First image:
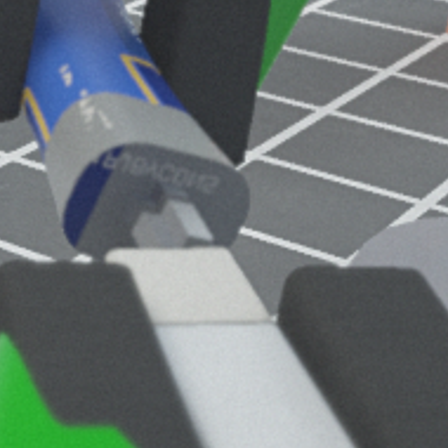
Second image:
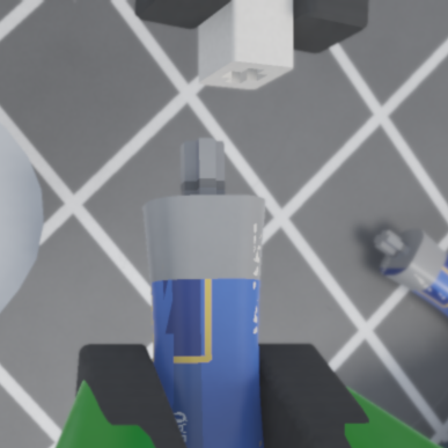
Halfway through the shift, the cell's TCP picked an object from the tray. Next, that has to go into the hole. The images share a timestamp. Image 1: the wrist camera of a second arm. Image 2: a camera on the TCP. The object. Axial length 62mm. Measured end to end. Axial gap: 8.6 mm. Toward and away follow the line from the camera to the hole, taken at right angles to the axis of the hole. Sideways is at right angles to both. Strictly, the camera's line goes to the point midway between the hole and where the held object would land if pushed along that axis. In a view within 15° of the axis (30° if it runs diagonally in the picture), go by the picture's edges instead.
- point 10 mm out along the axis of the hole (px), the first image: [122, 233]
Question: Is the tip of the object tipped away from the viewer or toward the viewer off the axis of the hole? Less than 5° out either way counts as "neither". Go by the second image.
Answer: neither
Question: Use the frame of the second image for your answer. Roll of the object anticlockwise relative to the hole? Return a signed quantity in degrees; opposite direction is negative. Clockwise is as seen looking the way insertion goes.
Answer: 16
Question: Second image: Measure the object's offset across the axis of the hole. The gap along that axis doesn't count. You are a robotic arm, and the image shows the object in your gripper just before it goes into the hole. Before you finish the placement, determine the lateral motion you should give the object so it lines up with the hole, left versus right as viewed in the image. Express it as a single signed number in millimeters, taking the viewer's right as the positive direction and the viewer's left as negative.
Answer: +5 mm
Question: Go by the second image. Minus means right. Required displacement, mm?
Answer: -5 mm
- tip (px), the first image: [186, 264]
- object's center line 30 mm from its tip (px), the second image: [204, 370]
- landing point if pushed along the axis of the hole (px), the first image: [222, 326]
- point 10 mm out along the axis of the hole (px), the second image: [244, 152]
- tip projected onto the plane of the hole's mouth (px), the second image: [202, 77]
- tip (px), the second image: [202, 142]
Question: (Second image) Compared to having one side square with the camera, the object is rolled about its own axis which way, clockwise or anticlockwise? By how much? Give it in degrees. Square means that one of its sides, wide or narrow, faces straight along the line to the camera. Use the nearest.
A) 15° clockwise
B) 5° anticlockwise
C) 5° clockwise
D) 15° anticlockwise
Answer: A
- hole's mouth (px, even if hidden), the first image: [159, 303]
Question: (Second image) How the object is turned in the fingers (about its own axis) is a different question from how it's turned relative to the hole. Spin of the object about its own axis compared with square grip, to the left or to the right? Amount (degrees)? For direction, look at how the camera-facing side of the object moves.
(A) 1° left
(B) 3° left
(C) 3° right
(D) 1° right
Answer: B
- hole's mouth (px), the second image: [244, 76]
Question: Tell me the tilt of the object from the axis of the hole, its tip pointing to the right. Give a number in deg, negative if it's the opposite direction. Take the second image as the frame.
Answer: -1
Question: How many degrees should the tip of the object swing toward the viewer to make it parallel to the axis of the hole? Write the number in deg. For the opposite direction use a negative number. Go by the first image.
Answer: 1
